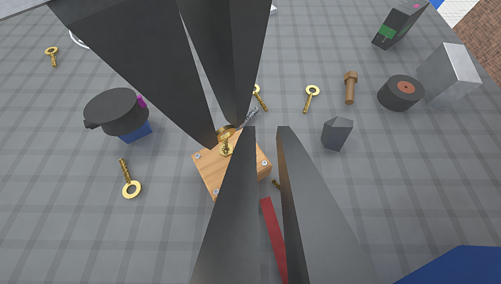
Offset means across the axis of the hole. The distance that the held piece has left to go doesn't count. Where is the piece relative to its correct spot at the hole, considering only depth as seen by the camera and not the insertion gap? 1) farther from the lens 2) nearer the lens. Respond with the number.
2
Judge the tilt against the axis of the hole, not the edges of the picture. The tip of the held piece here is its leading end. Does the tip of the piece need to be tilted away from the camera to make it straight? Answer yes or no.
no
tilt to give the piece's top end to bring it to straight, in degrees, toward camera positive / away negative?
-7°
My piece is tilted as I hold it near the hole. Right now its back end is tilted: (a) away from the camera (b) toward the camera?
b
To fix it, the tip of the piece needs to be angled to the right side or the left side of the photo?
It needs to be angled to the right side.
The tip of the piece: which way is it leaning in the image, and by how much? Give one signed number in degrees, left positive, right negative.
4°
